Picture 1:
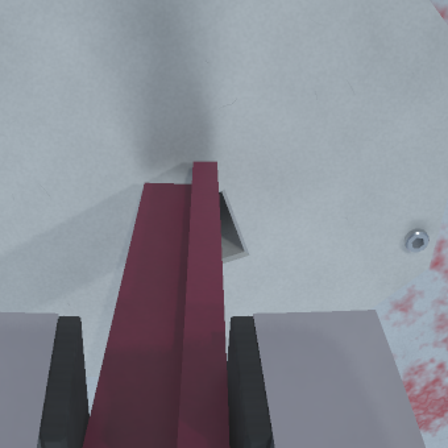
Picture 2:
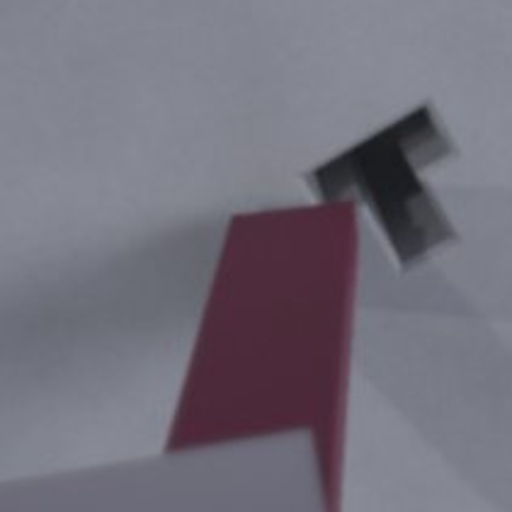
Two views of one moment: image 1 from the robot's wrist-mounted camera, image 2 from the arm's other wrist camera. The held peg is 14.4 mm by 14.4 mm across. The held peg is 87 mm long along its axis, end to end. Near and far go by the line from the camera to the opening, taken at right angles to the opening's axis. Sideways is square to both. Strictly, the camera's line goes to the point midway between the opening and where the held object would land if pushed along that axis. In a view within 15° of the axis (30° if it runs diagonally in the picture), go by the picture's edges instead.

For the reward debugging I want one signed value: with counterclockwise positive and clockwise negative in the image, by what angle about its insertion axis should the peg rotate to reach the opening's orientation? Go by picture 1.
21°
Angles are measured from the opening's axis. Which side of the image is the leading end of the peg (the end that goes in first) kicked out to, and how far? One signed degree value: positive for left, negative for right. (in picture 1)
-3°
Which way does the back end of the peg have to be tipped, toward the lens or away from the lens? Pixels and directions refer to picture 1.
Away from the lens
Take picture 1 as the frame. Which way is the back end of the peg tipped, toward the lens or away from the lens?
Toward the lens
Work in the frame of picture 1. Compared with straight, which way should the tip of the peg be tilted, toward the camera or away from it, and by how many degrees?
Toward the camera, 10°
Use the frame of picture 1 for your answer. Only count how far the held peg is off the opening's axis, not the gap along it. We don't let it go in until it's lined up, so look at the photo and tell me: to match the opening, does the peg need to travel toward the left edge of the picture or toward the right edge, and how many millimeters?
Toward the right edge, 3.0 mm
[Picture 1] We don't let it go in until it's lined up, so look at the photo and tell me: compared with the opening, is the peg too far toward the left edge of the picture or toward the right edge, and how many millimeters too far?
Toward the left edge, 3.0 mm
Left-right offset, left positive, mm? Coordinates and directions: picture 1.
3.0 mm
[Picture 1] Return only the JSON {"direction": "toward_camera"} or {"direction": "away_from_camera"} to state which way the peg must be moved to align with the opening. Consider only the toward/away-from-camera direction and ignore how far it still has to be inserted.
{"direction": "away_from_camera"}
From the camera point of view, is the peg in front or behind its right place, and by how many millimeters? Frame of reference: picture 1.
In front, 12.8 mm
